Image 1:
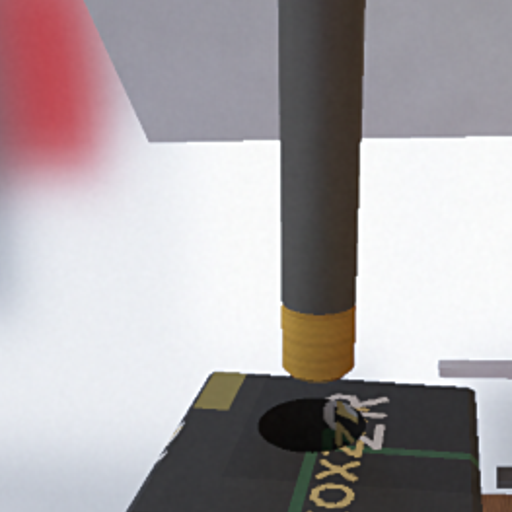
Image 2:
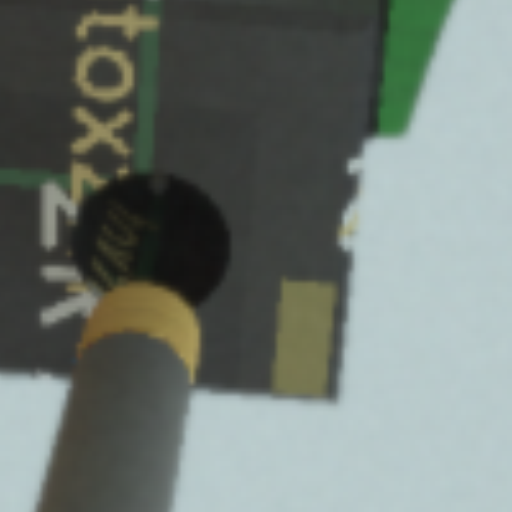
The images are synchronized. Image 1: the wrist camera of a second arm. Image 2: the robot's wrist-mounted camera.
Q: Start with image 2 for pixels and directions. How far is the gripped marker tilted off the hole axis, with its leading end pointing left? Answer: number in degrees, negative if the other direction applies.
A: 0

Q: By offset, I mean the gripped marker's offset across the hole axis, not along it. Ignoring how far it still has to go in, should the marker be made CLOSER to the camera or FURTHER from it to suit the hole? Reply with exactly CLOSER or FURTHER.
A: CLOSER
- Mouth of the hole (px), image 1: (312, 423)
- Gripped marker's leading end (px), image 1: (318, 368)
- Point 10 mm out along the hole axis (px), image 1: (312, 367)
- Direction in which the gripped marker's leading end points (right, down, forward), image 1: [-0.05, 0.92, 0.38]
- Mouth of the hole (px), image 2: (150, 245)
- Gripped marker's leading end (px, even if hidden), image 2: (143, 332)
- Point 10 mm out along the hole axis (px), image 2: (142, 285)
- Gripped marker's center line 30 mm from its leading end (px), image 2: (112, 473)
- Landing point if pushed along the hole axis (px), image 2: (148, 306)
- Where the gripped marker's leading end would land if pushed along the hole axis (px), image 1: (318, 402)
